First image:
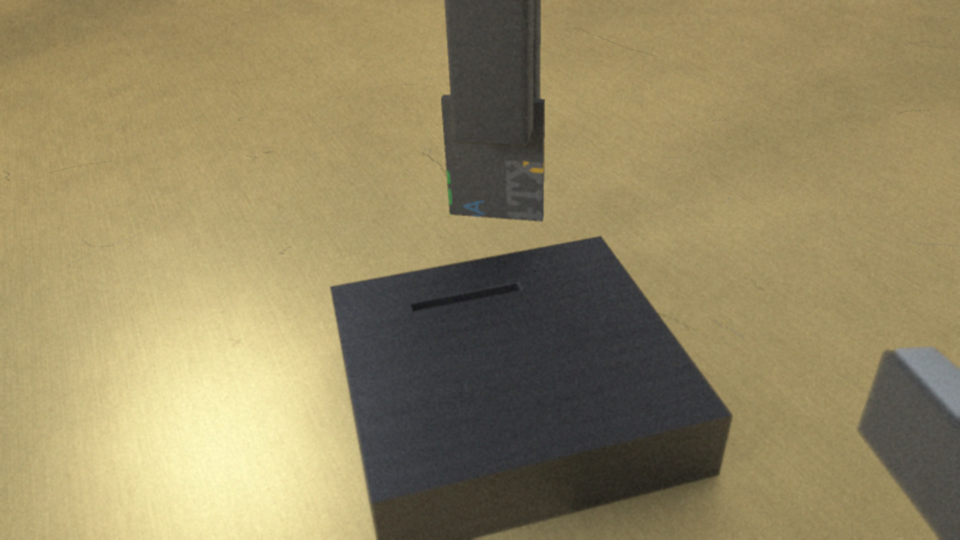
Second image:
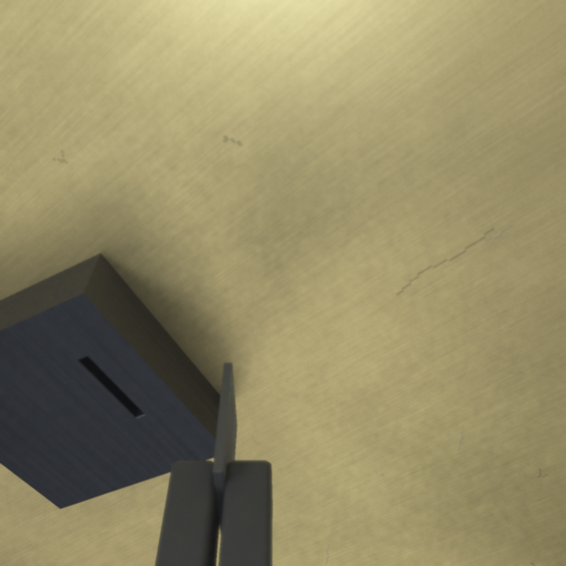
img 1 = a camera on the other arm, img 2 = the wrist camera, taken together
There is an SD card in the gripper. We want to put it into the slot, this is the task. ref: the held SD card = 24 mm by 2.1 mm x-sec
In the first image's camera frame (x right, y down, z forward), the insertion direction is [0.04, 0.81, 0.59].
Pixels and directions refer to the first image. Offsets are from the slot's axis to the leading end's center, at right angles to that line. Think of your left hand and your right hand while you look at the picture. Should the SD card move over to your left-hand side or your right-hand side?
It should move over to the left-hand side.
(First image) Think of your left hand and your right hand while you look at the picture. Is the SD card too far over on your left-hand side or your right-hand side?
It's too far over on the right-hand side.
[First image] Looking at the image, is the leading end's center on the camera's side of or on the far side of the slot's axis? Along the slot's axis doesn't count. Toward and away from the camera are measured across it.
far side
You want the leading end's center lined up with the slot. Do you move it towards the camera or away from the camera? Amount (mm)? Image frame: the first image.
30.3 mm towards
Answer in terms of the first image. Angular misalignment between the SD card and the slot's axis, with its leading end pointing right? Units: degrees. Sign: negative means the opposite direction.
0
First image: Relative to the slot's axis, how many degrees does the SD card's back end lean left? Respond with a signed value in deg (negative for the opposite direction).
0
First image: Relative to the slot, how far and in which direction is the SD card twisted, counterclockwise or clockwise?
It's twisted 27° clockwise.
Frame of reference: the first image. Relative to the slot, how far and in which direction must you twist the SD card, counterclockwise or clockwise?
Twist it 27° counterclockwise.
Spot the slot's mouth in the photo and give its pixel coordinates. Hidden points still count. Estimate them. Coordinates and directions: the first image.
(466,296)
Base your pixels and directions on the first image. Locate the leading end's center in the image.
(496,216)
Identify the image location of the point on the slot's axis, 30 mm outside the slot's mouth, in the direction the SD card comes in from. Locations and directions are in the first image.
(459,178)
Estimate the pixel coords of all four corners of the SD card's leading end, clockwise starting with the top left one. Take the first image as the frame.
(451,211), (543,217), (542,222), (449,215)
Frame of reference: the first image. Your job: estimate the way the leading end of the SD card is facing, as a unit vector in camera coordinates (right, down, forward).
[0.04, 0.81, 0.59]
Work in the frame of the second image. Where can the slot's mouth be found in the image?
(112,388)
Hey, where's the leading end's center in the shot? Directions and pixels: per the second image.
(230,394)
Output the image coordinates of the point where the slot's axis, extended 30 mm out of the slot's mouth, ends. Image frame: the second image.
(82,488)
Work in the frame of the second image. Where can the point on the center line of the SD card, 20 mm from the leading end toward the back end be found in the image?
(225,458)
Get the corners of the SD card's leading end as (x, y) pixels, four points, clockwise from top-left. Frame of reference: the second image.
(223,362), (232,362), (237,424), (229,424)
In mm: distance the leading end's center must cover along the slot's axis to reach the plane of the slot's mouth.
1.7 mm
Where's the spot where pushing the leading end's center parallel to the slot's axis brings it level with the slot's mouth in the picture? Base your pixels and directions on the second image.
(231,390)
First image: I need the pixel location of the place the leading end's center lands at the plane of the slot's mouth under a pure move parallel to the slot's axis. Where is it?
(496,222)
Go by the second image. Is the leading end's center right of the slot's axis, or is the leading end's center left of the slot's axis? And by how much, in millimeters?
30.6 mm right
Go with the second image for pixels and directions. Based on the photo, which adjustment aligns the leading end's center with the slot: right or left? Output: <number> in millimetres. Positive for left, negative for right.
30.6
